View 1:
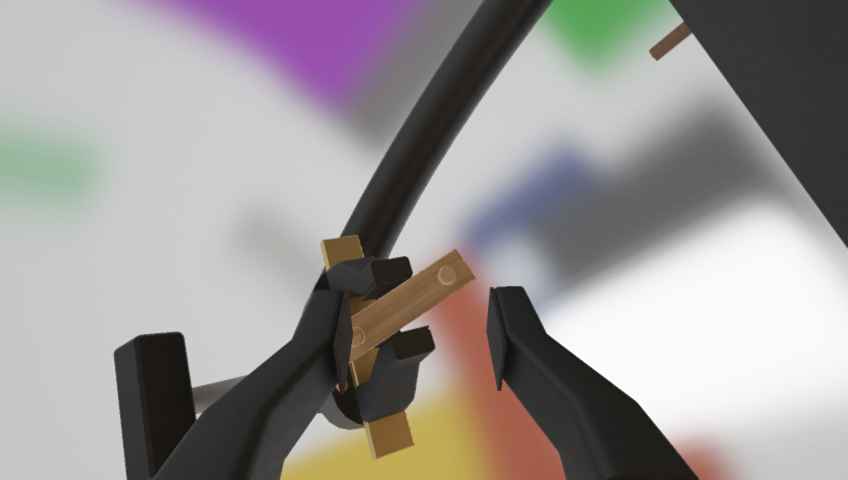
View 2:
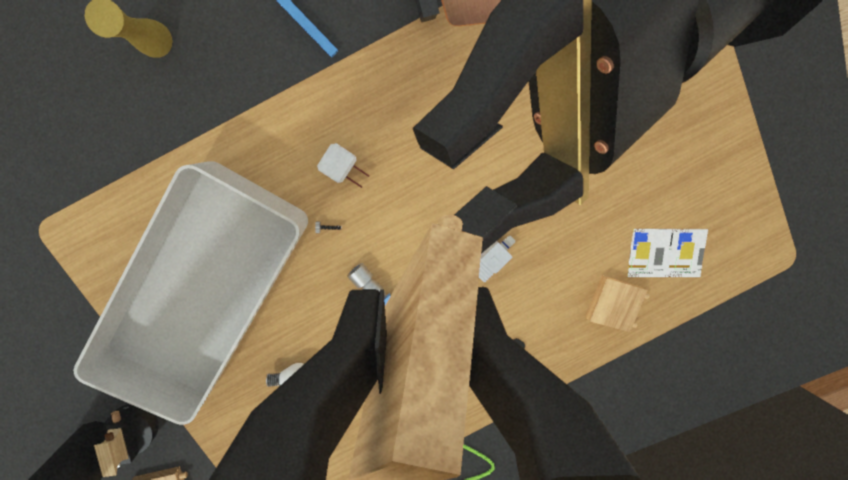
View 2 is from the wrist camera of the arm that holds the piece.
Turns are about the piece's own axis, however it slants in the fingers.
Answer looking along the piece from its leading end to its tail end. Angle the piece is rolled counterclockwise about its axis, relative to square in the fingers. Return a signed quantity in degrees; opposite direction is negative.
17
